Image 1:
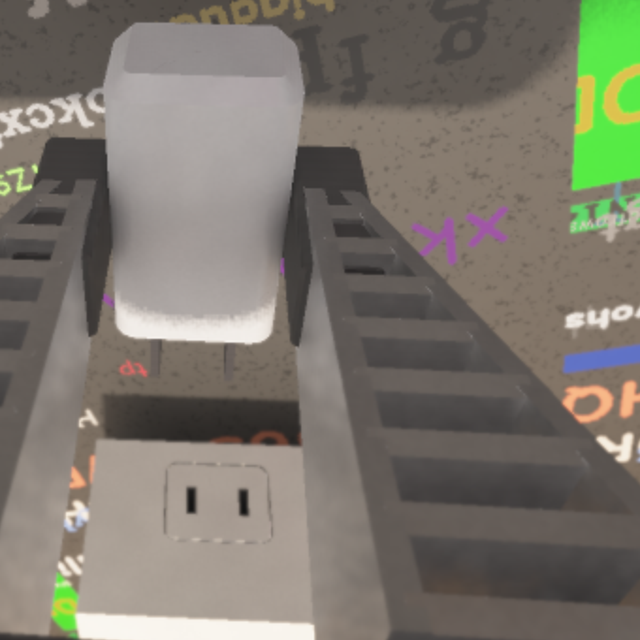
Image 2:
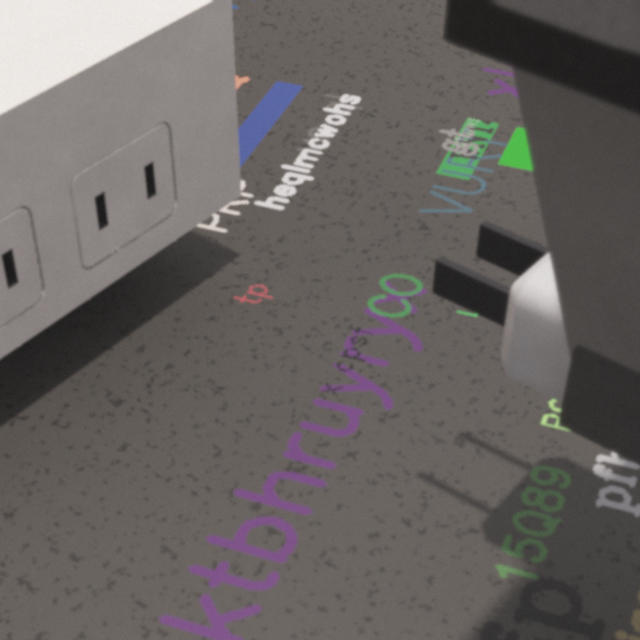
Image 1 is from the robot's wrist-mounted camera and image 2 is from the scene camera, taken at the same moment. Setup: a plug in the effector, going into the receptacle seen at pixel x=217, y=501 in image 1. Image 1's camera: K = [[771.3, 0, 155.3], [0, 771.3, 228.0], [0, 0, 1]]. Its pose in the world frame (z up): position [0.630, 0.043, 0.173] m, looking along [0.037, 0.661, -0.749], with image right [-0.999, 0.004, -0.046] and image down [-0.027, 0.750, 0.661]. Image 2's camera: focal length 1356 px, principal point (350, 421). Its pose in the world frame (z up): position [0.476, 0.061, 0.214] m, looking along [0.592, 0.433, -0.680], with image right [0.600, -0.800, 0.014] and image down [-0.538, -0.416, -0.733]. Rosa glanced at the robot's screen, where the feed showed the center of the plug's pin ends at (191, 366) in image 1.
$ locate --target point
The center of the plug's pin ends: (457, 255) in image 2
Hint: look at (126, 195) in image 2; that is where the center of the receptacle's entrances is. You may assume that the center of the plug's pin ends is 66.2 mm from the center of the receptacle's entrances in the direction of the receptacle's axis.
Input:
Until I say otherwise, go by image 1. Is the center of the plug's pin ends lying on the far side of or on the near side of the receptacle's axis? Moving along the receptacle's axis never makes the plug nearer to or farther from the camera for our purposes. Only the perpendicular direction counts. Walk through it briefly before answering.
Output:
Image 1: tip at (191, 366), receptacle at (217, 501)
Image 2: tip at (457, 255), receptacle at (126, 195)
Let g be the gap along the axis, d the offset away from image 1's camera, and s the offset to the right in image 1
s ≈ -7.1 mm
In image 1 it looks 21.8 mm out along the axis: 0.49 g + 0.87 d + 0.03 s = 21.8
In image 2 it looks 50.6 mm out along the axis: 0.79 g + 0.4 d - 0.47 s = 50.6
Solving: g = 65.8 mm, d = -11.7 mm
Answer: near side

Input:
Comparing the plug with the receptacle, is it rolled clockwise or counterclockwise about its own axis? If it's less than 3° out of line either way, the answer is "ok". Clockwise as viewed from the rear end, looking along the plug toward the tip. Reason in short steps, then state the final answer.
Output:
Across its tip, its midline runs from (151, 364) to (232, 368)
Matched to the receptacle, that would run from (151, 365) to (232, 368)
So it's rolled about 1° clockwise
Answer: ok

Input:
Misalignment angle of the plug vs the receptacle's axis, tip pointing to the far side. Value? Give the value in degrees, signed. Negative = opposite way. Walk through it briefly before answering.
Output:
If it were straight, the plug would be seen about 39° from end-on
It's seen about 40° from end-on
Its rear end leans 40 - 39 = 1° to the far side, so its tip points to the near side
Answer: -1
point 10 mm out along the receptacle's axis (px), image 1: (219, 479)
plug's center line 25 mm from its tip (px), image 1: (196, 262)
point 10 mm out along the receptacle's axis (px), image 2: (167, 215)
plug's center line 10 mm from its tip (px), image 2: (511, 279)
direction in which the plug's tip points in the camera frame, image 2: [-0.80, -0.43, 0.42]
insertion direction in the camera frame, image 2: [-0.80, -0.42, 0.43]
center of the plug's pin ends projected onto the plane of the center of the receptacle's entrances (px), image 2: (150, 122)
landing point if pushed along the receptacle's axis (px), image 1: (184, 545)

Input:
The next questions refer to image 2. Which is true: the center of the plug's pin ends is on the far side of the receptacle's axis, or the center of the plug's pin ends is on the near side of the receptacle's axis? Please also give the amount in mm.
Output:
1.9 mm to the near side

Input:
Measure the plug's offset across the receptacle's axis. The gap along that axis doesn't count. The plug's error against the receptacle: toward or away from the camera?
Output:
Toward
